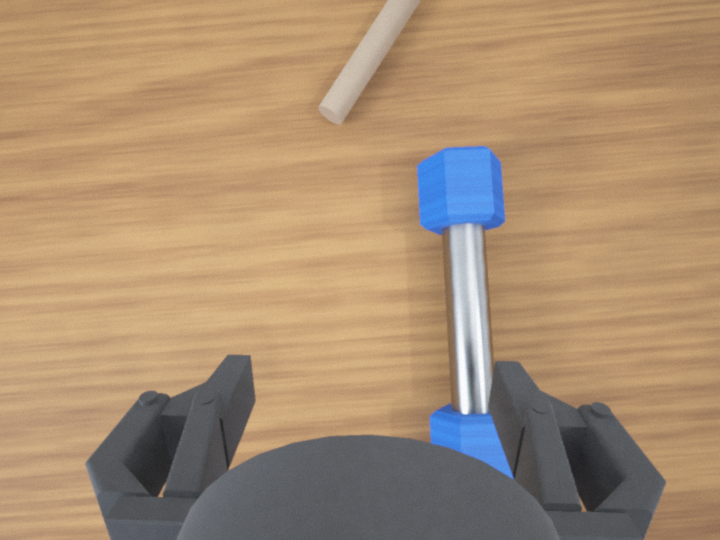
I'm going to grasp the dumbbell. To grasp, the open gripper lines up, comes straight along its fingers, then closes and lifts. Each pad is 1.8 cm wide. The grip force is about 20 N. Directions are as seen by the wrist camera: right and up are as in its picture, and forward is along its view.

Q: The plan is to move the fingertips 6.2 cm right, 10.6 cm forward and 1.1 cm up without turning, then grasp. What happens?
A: It's held firmly, and lifts cleanly.

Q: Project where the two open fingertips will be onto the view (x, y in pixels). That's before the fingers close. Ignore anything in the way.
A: (408, 312) and (544, 314)
